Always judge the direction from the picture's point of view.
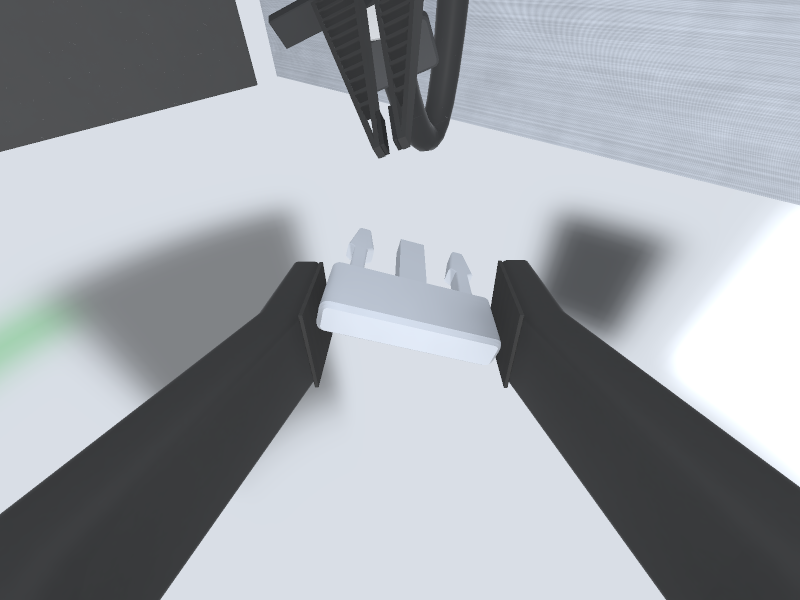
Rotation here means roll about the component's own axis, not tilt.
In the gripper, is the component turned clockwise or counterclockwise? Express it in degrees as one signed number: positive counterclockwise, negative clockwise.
-16.7
